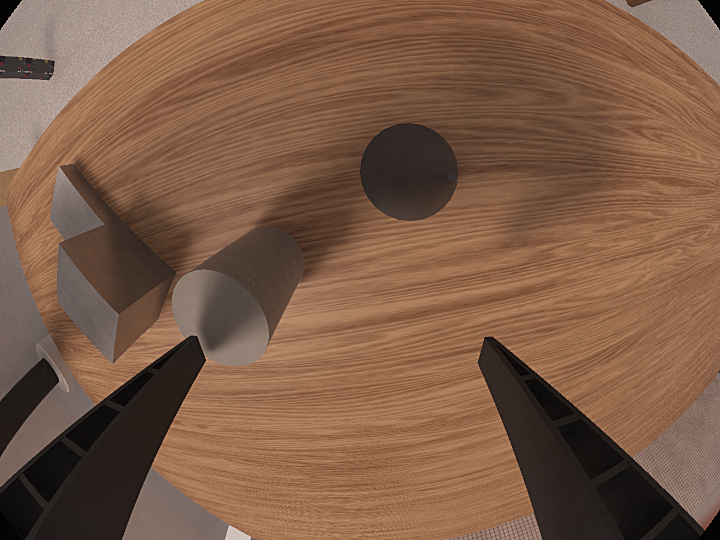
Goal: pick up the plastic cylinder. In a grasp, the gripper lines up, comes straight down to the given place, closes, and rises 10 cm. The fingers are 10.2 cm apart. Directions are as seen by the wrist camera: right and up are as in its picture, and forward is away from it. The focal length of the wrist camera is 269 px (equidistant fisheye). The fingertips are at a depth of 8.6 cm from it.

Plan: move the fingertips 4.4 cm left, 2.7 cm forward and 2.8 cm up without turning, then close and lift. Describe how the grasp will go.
It's held firmly, and lifts cleanly.
